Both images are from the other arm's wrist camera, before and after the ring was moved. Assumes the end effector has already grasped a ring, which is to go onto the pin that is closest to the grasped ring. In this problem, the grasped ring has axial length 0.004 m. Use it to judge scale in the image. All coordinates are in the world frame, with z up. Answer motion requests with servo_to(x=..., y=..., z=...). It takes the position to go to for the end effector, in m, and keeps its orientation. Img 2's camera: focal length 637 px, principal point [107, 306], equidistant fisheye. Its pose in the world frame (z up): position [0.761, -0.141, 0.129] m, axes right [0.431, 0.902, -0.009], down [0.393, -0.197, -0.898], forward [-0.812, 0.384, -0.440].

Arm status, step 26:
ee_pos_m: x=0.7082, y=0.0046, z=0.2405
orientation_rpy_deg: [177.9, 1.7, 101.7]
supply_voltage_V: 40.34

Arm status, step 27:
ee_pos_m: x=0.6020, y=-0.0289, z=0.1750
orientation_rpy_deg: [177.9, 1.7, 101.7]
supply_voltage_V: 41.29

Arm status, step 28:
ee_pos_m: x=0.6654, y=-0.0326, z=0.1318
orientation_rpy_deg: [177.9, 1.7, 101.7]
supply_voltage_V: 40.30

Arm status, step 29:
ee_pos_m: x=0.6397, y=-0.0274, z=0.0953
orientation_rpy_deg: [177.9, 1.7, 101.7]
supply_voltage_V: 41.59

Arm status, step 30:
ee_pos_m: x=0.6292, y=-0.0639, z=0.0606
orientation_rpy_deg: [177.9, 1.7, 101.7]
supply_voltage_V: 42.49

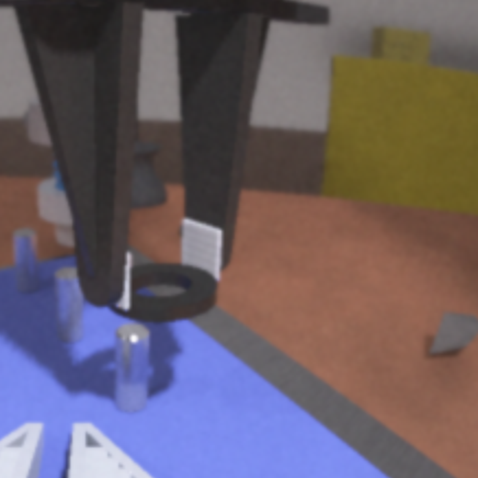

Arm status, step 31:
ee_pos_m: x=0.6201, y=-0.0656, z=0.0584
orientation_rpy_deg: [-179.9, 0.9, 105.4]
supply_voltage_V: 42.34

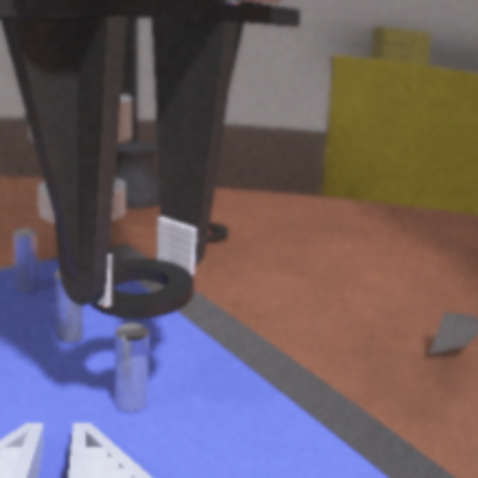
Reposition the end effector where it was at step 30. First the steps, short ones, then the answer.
Now at x=0.6201, y=-0.0656, z=0.0584
Move by x=0.0091, y=0.0017, z=0.0022
x: 0.6201 + 0.0091 = 0.6292
y: -0.0656 + 0.0017 = -0.0639
z: 0.0584 + 0.0022 = 0.0606
So: servo_to(x=0.6292, y=-0.0639, z=0.0606)
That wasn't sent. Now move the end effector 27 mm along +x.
servo_to(x=0.6471, y=-0.0656, z=0.0584)
